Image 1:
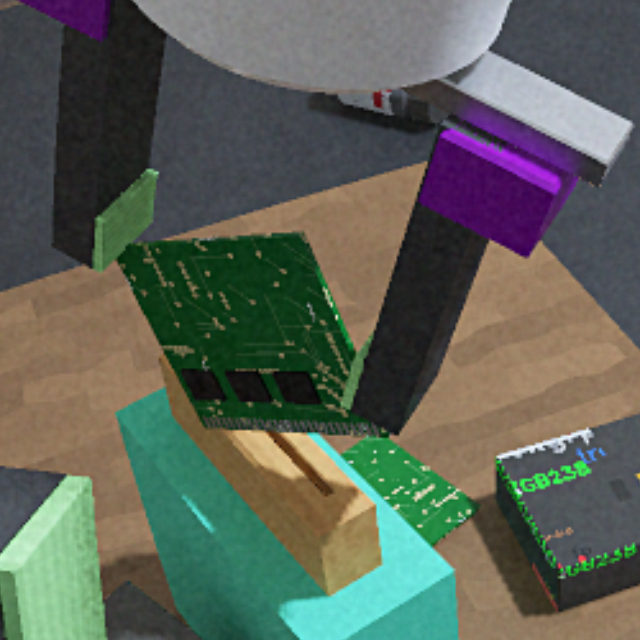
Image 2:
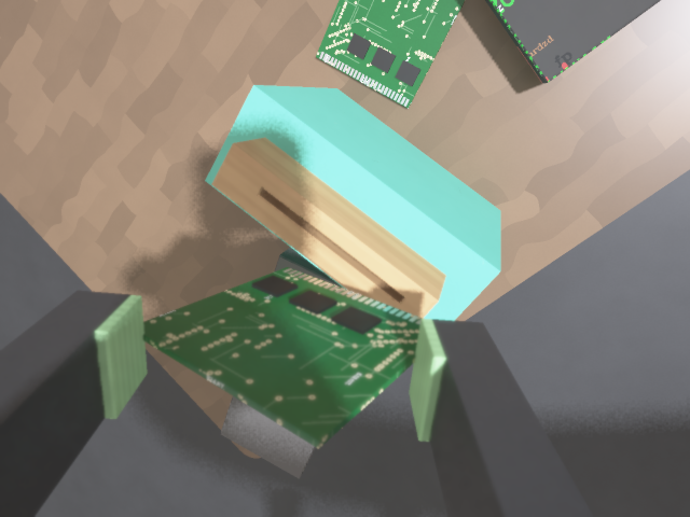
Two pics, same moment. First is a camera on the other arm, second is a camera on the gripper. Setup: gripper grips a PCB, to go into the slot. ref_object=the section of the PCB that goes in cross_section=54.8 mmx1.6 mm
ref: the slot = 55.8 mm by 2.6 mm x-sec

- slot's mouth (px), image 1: (268,427)
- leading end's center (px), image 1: (293,431)
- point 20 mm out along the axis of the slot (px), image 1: (257,367)
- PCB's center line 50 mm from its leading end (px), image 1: (206,252)
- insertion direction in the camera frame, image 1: [-0.05, 0.73, 0.68]
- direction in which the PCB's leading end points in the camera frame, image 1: [0.25, 0.78, 0.58]
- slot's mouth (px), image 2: (330,245)
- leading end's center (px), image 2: (359,296)
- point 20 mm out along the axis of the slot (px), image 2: (306,267)
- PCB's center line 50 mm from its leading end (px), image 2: (222,371)
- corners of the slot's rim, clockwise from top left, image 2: (262,188), (404,297), (399,303), (258,195)
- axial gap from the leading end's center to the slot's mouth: 12.4 mm
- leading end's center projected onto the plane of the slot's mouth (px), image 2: (370,280)
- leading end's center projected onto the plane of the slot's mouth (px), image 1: (299,467)
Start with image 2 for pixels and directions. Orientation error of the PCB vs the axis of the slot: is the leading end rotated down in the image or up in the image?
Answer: down
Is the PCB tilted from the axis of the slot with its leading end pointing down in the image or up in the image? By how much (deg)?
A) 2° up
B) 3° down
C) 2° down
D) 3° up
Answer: C
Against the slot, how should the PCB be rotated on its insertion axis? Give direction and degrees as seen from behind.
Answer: Clockwise 29°
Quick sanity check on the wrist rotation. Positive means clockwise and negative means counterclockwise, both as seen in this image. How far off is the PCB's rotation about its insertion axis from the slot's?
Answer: -29°
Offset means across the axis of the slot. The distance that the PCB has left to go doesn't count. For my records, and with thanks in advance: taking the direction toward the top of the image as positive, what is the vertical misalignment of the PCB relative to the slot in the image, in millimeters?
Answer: -10.2 mm
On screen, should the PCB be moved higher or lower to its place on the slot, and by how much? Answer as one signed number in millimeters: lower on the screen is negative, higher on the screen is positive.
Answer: +10.2 mm
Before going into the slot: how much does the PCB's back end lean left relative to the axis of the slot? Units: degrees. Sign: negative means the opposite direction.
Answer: +18
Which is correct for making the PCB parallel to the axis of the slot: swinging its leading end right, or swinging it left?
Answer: left
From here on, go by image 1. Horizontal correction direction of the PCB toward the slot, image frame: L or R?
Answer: L
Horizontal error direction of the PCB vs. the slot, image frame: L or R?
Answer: R
